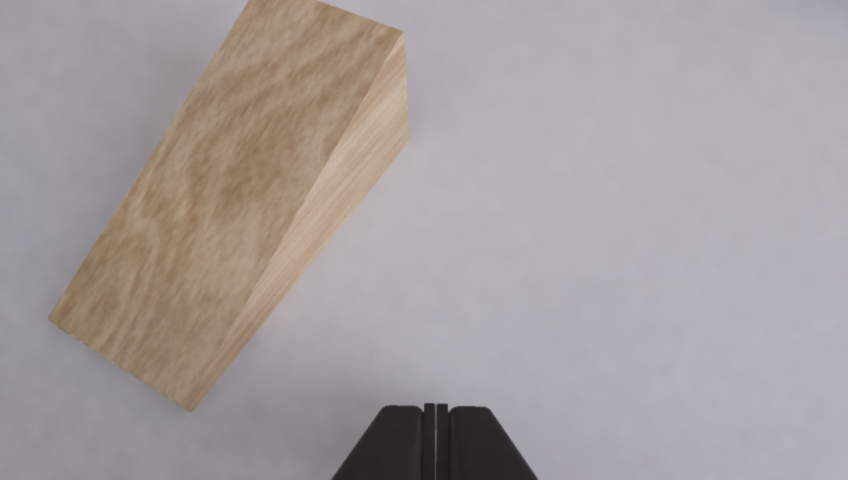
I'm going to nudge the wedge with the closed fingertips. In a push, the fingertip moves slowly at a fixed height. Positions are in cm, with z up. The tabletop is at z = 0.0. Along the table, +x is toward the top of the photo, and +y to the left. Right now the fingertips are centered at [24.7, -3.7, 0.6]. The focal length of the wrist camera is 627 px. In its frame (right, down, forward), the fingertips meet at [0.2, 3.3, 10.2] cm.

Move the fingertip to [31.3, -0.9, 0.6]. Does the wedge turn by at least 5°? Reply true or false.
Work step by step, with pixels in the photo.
The push goes from [435, 440] to [305, 145].
In the photo, it goes mostly up.
The center of mass is at [269, 159]. Projected to the push's height, it's at [273, 174].
The push's line passes right of the center of mass.
Pushing up, right of the center of mass, turns it counterclockwise.
Answer: true

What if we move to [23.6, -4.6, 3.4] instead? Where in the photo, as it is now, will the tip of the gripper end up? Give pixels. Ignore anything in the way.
[514, 459]
